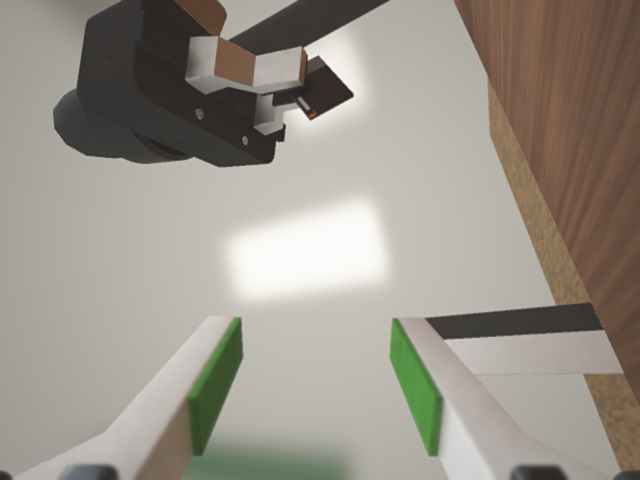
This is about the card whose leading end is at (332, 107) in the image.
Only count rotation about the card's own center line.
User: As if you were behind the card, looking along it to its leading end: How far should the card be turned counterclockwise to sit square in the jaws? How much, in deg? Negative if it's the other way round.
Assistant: -25
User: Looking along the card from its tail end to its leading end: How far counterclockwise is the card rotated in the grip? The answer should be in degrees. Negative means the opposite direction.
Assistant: 25
